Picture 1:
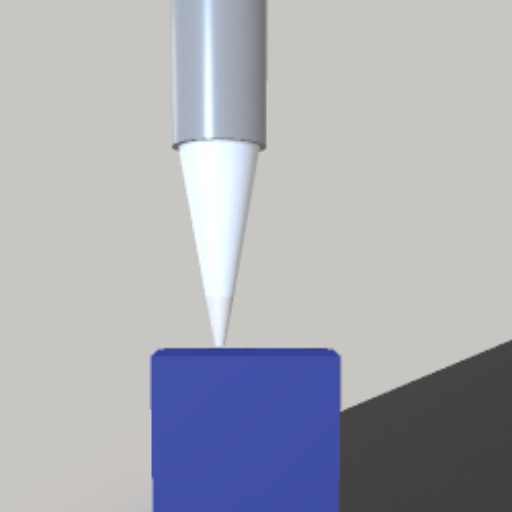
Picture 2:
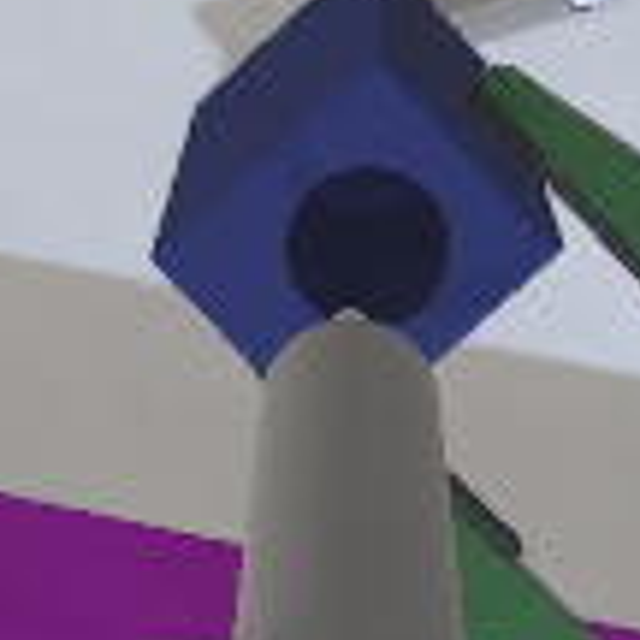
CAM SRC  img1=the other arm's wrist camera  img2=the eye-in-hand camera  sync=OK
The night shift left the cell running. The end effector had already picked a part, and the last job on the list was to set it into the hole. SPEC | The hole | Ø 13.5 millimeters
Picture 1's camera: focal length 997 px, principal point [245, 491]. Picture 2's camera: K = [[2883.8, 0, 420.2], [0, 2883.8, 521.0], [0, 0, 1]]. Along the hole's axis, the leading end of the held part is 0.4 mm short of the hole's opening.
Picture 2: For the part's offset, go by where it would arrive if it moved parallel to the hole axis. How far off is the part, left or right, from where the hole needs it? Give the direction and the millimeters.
1 mm left
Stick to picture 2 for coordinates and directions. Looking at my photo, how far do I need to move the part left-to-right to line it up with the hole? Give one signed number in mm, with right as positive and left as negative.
+1 mm
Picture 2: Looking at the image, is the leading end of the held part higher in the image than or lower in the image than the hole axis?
lower
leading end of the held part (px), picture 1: [219, 346]
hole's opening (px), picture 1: [253, 348]
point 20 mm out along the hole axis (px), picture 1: [253, 205]
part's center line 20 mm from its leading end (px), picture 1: [219, 200]
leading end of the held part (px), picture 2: [350, 314]
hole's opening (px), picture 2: [368, 248]
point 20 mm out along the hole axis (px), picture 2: [369, 308]
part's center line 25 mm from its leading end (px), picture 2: [350, 398]
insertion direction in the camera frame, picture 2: [-0.02, -0.31, 0.95]
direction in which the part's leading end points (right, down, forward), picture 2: [-0.02, -0.31, 0.95]
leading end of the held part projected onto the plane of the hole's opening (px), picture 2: [350, 313]
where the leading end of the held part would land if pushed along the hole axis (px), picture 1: [219, 349]
